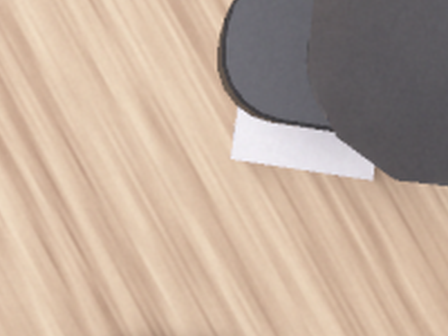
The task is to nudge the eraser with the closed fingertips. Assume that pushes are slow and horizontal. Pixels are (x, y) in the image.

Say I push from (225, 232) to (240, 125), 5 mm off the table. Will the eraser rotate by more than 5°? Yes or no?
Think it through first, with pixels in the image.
In the image, it goes mostly up.
The center of mass is at (304, 140).
The push's line passes left of the center of mass.
Pushing up, left of the center of mass, turns it clockwise.
Answer: Yes
